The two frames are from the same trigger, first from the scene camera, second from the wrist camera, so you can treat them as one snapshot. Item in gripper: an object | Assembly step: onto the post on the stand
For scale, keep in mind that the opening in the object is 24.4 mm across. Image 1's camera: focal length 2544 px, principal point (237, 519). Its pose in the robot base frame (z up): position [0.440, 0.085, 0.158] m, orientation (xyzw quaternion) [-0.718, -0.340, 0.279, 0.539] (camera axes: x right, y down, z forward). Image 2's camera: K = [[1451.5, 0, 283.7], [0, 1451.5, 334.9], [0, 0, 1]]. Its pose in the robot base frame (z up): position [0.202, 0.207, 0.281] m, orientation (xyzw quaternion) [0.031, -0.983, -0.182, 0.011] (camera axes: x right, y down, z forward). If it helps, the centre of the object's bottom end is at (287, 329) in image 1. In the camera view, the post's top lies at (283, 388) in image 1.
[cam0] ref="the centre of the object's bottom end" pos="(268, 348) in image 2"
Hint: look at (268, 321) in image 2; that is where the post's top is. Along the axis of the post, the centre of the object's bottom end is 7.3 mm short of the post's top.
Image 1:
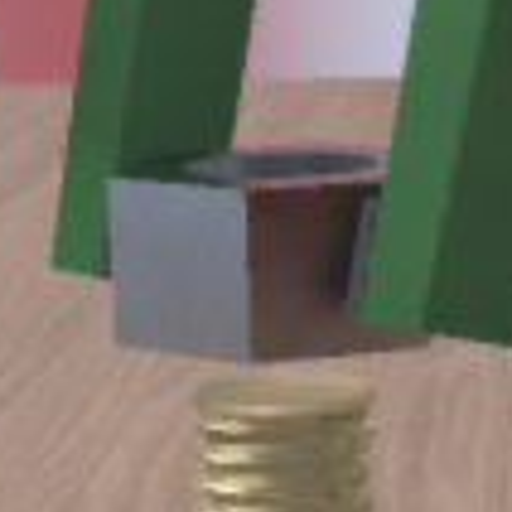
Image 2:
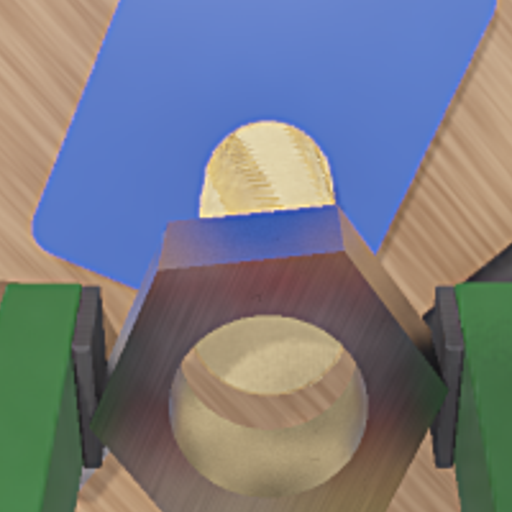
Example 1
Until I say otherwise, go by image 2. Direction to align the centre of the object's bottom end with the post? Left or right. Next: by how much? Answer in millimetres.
0 mm
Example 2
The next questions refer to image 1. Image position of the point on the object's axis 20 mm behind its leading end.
(283, 167)
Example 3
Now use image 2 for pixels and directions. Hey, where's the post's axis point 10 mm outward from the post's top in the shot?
(268, 348)
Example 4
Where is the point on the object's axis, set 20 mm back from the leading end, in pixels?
(268, 407)
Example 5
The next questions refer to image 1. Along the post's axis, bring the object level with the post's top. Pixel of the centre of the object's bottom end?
(289, 386)
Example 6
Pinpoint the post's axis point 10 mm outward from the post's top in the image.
(281, 309)
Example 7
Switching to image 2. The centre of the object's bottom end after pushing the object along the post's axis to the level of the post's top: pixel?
(268, 328)
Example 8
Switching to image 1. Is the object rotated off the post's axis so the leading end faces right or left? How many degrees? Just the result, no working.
0°
